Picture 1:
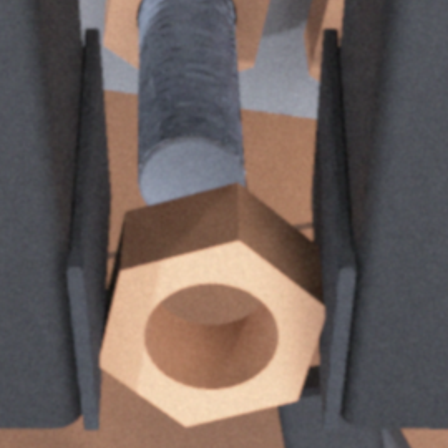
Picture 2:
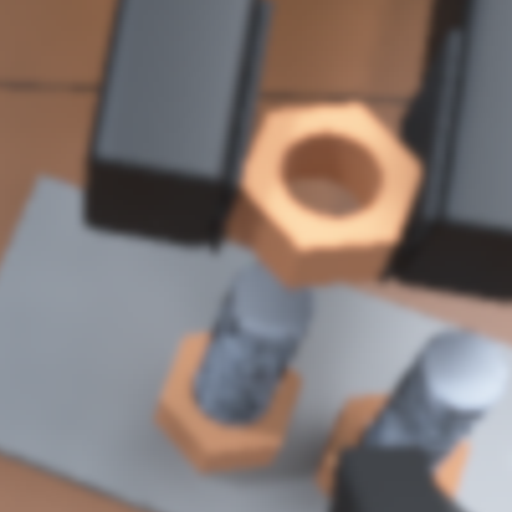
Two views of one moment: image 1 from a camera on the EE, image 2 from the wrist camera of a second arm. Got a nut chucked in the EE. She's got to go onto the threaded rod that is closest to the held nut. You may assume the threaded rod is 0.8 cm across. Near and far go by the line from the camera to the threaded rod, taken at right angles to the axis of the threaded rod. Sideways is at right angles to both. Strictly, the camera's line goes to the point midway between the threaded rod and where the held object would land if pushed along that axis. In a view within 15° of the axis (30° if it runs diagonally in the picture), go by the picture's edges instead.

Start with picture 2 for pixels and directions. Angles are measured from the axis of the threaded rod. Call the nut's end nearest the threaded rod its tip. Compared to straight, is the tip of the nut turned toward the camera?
Yes

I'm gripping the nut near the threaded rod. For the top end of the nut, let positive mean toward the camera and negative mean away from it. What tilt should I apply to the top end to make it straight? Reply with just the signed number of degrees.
4

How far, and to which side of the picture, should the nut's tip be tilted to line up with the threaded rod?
3° to the left

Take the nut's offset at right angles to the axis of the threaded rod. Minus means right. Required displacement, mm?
0.6 mm

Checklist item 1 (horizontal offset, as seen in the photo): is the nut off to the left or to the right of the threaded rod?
Right

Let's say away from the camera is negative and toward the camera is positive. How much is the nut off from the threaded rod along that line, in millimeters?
-2.0 mm
